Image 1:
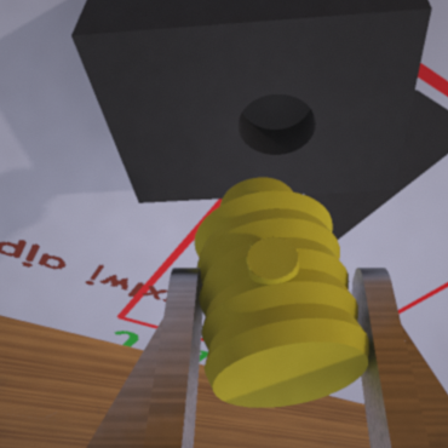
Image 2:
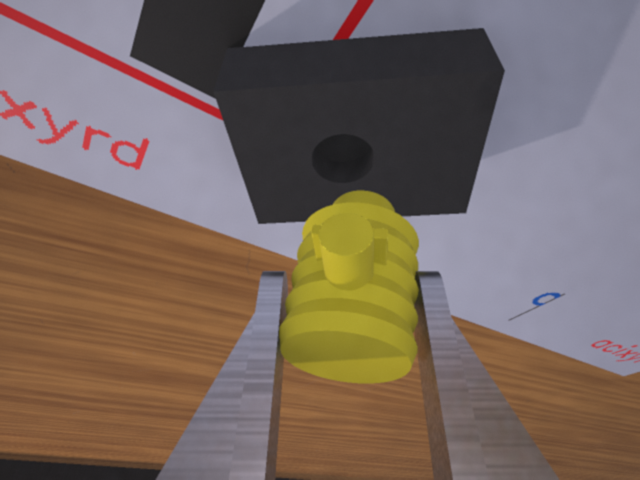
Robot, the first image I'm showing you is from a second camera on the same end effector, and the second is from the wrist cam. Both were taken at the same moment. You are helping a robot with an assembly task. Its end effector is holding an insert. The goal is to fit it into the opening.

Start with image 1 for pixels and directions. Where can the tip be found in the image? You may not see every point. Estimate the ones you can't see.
(257, 203)
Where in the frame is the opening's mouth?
(276, 126)
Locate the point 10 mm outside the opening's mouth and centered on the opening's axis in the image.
(278, 157)
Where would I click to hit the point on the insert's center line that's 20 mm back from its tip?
(273, 287)
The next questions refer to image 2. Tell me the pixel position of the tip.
(363, 212)
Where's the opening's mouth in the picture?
(342, 160)
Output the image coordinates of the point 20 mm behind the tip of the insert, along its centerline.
(354, 283)
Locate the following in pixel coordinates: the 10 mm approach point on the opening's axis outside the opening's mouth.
(343, 185)
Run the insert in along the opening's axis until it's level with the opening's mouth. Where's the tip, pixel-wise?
(359, 154)
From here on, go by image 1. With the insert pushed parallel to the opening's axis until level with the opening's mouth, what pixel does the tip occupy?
(257, 133)
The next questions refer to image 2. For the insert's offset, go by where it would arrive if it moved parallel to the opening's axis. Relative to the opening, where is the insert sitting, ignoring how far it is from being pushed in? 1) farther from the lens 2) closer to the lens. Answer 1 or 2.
2
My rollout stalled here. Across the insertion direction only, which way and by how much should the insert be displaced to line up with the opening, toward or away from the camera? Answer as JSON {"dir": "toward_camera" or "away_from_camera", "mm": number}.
{"dir": "away_from_camera", "mm": 1.7}
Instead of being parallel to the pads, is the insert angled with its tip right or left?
Right
